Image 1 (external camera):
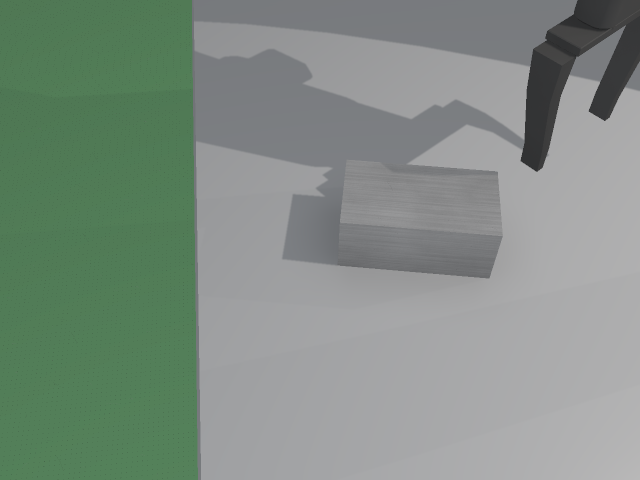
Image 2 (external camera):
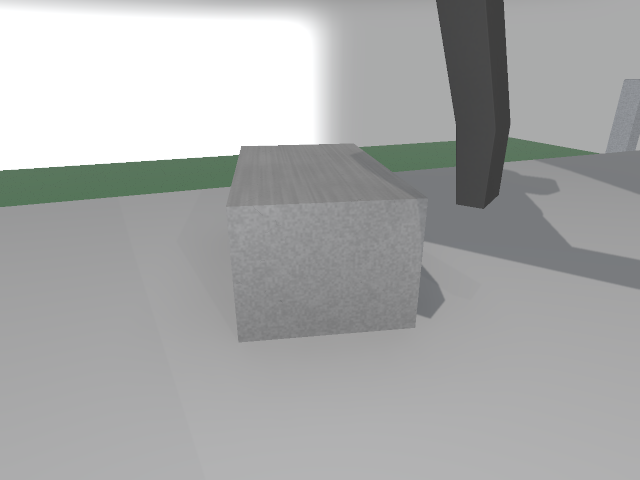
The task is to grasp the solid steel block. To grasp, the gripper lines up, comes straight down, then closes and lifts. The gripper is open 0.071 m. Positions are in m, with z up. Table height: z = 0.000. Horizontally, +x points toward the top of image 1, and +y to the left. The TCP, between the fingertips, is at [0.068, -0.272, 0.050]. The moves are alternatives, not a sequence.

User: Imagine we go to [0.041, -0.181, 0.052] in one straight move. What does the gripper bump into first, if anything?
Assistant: Nothing

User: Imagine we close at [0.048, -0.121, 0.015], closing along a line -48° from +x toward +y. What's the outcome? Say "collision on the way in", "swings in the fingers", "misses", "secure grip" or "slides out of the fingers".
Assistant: slides out of the fingers

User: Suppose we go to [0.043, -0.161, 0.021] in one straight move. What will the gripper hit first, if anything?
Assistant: The solid steel block

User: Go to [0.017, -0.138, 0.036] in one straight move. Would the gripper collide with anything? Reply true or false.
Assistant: true

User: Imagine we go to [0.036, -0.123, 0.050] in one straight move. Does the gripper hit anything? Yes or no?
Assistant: No
